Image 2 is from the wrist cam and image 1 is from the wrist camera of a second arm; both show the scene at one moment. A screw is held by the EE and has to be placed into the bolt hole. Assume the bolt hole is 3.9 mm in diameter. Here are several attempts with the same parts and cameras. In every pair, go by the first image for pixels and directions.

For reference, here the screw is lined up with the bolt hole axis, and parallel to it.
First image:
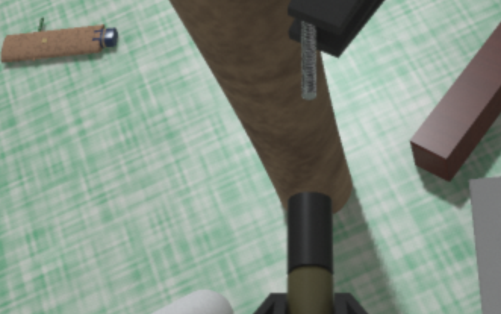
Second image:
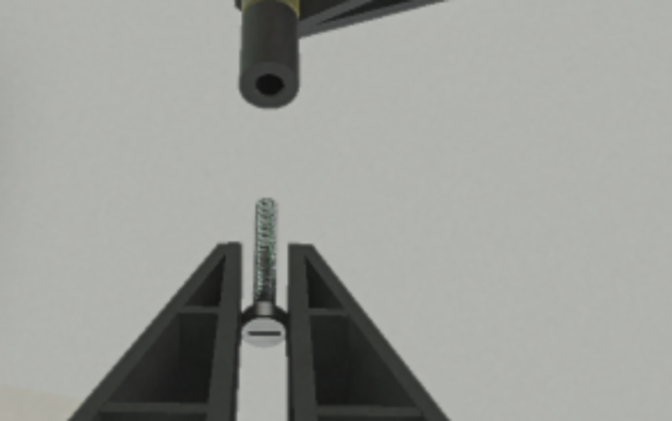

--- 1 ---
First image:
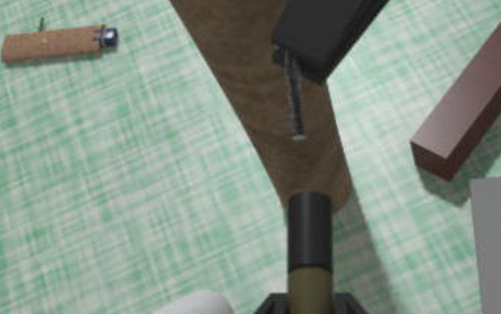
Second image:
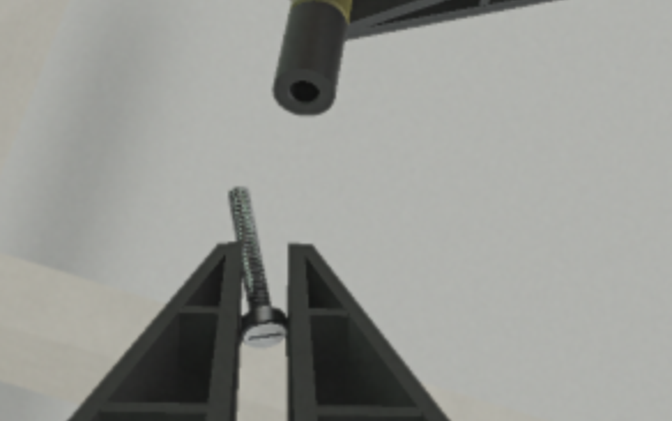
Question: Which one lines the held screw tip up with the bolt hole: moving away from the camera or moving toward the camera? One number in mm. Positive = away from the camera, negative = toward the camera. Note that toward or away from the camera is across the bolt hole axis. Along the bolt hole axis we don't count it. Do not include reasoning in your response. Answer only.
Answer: -6
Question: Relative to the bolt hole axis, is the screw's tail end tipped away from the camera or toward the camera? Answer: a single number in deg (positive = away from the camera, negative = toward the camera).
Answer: -18
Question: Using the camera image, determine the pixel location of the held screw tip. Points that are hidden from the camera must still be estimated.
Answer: (299,138)
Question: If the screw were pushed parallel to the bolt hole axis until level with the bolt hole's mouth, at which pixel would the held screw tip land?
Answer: (299,216)
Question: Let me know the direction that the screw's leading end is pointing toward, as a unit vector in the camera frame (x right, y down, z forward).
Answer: [0.10, 0.97, -0.24]

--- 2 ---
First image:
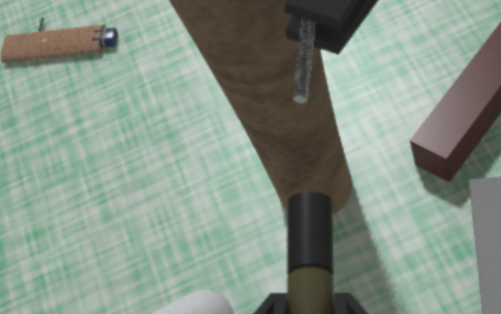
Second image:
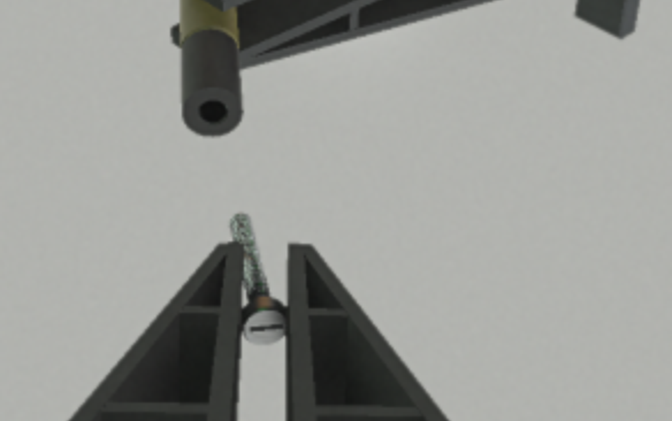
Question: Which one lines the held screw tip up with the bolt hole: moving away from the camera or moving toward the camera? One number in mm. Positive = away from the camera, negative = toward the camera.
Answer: +3
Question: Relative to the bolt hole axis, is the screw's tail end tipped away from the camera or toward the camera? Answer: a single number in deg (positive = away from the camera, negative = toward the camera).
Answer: -6
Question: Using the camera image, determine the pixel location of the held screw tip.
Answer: (300,99)
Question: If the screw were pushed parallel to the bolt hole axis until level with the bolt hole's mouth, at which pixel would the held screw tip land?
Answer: (300,194)
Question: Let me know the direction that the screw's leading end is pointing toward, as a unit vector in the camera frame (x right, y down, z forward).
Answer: [-0.09, 0.90, -0.43]
